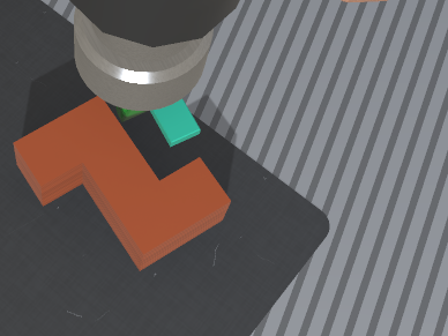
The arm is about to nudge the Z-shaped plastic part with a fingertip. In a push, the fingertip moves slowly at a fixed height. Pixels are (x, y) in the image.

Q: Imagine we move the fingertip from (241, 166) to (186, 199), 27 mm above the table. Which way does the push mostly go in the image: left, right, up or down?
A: left

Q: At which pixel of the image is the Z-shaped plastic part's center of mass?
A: (119, 182)

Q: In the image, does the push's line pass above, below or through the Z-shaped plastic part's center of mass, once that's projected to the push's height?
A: Below it

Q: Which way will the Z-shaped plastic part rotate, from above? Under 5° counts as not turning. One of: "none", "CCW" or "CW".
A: CW
